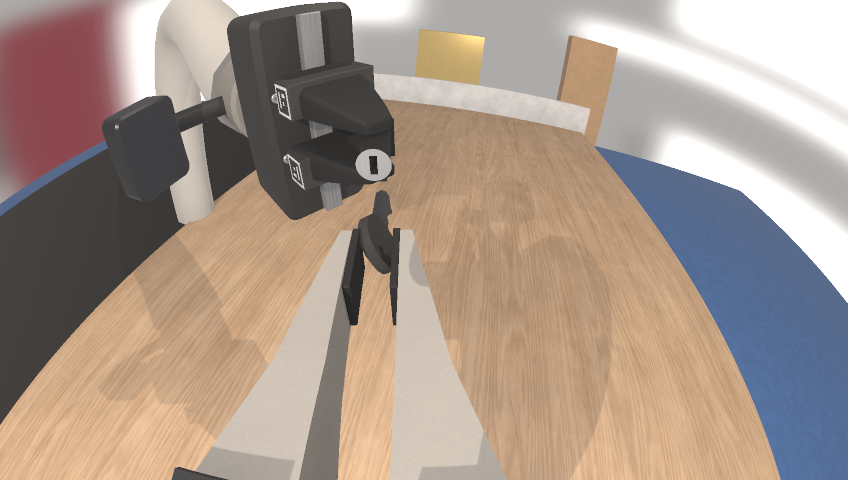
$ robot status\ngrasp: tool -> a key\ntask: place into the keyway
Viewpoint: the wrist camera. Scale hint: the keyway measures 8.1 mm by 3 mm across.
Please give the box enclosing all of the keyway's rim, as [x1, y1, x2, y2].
[368, 155, 378, 174]

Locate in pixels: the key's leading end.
(384, 195)

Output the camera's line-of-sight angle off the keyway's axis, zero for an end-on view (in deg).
29

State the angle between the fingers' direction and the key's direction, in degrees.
4

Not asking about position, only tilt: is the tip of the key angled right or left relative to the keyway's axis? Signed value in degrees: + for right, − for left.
-1

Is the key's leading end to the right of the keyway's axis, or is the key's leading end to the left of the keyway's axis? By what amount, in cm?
0.6 cm right

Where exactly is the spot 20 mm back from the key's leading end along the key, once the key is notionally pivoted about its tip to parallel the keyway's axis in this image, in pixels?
(379, 226)

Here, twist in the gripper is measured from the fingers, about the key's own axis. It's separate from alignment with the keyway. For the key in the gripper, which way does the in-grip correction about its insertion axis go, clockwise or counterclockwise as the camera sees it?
clockwise

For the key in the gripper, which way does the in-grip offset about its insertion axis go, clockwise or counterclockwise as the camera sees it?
counterclockwise

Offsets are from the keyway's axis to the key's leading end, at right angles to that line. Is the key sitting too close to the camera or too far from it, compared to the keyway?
Too far

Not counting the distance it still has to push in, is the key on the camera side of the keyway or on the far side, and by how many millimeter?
On the far side, 11 mm.

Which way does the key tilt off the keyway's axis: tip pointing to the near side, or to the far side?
far side

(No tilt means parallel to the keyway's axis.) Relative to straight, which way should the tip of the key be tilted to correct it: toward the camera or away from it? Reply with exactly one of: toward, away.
toward

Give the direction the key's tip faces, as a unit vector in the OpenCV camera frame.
[-0.02, -0.58, 0.81]

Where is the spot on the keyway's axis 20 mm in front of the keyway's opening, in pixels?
(366, 193)

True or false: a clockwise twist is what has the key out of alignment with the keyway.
False

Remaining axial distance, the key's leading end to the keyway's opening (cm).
0.3 cm
